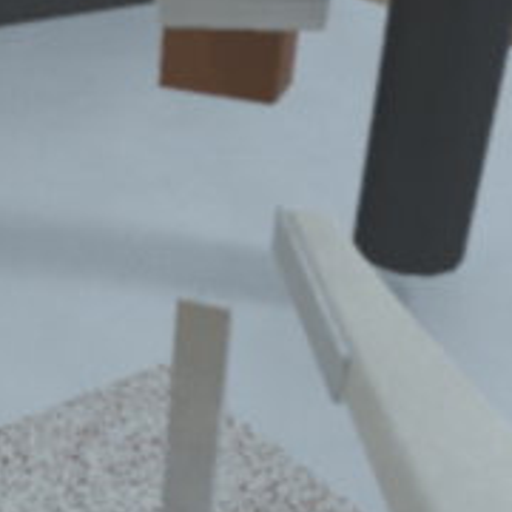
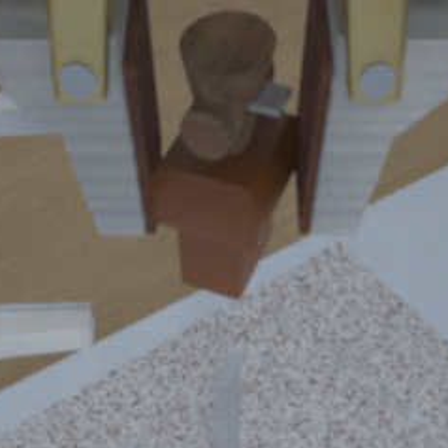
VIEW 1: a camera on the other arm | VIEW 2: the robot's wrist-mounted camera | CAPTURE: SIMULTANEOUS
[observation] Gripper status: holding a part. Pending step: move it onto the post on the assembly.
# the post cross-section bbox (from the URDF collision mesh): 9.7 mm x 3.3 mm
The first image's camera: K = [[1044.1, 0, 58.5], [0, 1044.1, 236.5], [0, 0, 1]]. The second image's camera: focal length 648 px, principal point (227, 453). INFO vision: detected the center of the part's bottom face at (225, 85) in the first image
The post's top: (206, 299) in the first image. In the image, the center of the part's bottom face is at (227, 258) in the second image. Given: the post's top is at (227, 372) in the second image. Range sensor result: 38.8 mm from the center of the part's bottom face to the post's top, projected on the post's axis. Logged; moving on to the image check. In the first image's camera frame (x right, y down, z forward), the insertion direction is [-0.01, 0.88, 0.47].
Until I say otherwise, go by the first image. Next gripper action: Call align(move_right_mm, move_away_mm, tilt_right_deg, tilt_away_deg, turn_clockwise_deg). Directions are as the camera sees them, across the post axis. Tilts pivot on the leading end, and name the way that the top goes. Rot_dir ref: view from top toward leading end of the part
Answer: align(0.0, -0.2, -1, 0, 0)

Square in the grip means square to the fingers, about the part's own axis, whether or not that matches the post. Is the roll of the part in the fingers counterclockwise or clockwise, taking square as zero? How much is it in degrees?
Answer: clockwise, 22°
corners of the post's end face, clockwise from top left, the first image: (182, 289), (236, 301), (231, 310), (176, 298)
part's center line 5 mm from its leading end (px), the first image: (228, 54)
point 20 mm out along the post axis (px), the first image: (215, 194)
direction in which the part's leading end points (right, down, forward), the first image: [-0.02, 0.89, 0.46]
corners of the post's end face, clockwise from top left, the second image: (228, 355), (241, 359), (226, 389), (214, 385)
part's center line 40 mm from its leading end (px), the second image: (227, 50)
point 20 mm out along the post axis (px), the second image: (227, 320)
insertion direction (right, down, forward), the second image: [0.01, 0.46, 0.89]
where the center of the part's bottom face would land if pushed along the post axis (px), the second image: (228, 372)
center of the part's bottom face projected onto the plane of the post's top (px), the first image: (206, 299)

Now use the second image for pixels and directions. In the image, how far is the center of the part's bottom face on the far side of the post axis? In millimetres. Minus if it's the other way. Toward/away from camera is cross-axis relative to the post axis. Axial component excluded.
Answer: 0
